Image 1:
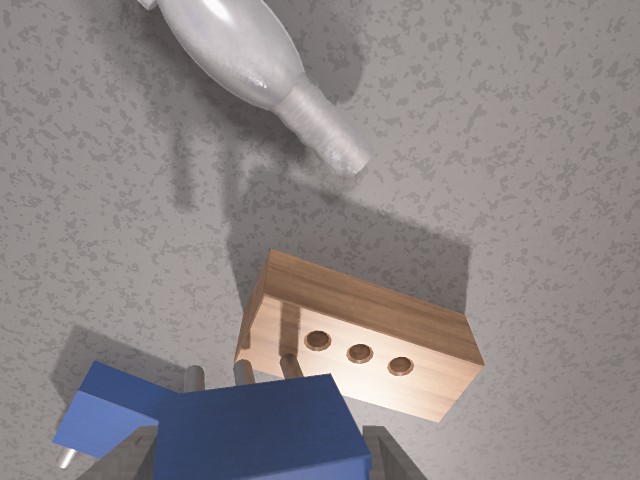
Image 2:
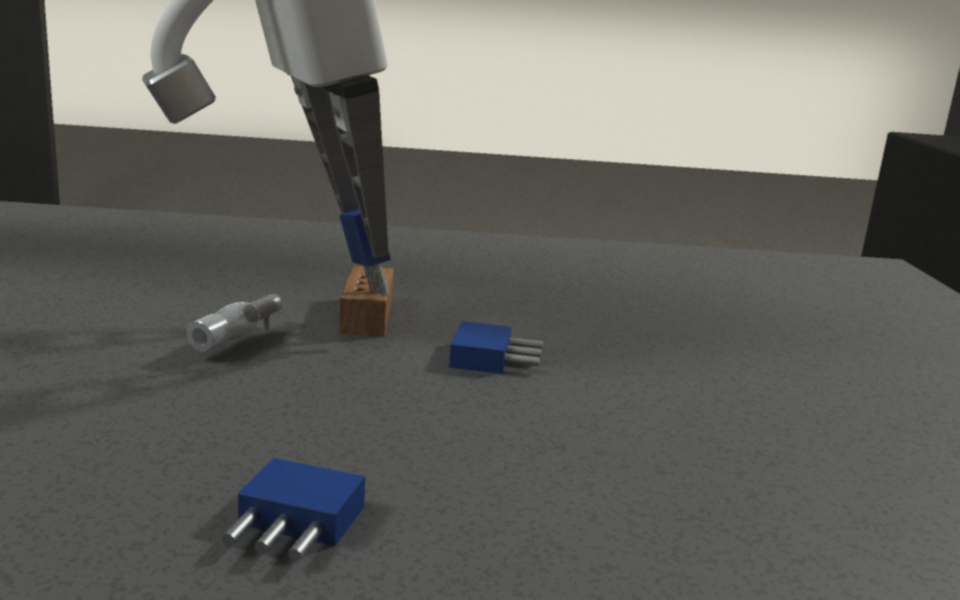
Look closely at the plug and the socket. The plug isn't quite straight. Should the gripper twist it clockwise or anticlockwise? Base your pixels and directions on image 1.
clockwise

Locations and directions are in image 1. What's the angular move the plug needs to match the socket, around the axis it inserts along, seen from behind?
21 degrees clockwise

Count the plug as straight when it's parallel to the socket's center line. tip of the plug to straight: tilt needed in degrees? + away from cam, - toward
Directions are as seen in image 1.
-15°

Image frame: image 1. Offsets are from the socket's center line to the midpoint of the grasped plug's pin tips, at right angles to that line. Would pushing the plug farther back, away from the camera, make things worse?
Yes

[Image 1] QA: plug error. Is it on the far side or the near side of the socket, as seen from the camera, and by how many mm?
Far side, 2.4 mm

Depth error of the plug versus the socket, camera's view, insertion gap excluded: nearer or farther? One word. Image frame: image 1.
farther

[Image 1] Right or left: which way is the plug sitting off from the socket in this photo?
left

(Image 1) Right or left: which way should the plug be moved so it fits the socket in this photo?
right

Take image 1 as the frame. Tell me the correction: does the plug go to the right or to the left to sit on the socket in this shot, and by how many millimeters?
To the right, 30.4 millimeters

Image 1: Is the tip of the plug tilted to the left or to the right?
The tip is tilted to the left.

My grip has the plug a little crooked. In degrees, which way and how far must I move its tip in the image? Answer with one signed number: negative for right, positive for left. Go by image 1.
-13°
